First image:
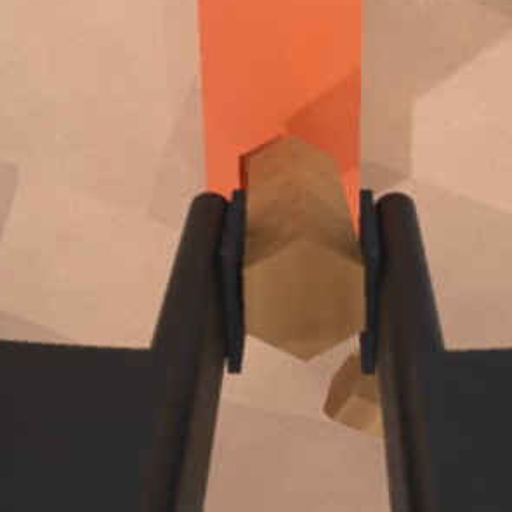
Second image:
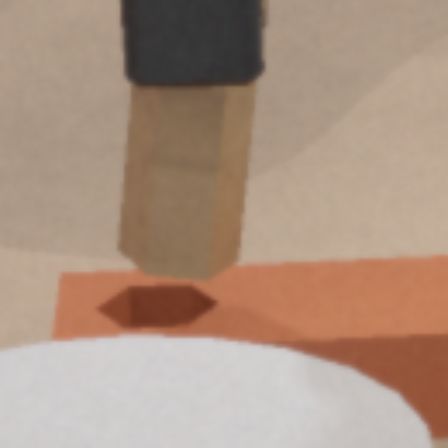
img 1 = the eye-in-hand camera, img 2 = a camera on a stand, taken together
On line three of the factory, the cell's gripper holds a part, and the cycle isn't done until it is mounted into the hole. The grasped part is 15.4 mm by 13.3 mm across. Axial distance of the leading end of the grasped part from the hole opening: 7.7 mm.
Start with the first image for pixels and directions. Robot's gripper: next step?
Tilt the part's back end 3° to the left and 10° away from the viewer, pivoting on its tip. Shift the part 2.0 mm to the left and 3.5 mm away from the viewer. Then push it straight in.
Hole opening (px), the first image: (280, 178)
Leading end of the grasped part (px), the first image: (292, 181)
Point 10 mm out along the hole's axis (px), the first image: (278, 206)
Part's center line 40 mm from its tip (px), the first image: (303, 284)
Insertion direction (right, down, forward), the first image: [0.00, -0.31, 0.95]
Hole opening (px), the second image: (157, 306)
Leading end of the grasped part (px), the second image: (178, 255)
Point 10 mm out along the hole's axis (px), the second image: (151, 233)
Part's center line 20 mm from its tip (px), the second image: (191, 111)
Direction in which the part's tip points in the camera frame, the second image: [-0.14, 0.83, 0.53]
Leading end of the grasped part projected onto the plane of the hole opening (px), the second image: (183, 311)
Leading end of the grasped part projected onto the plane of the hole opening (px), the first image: (294, 160)

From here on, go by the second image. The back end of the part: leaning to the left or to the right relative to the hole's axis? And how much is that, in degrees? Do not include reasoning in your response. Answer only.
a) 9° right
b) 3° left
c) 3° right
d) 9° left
a
